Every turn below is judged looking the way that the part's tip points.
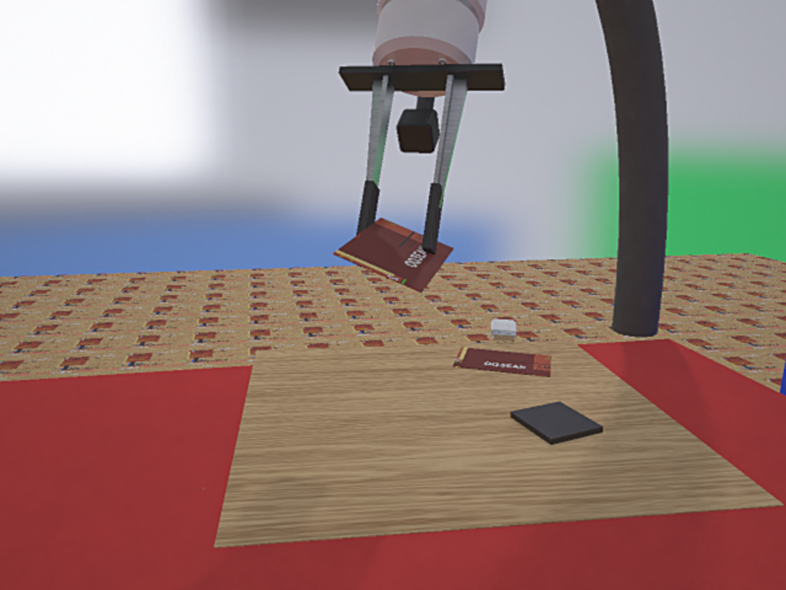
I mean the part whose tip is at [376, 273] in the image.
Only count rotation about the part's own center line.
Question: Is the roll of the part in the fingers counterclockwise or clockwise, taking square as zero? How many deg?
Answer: 19.8° counterclockwise
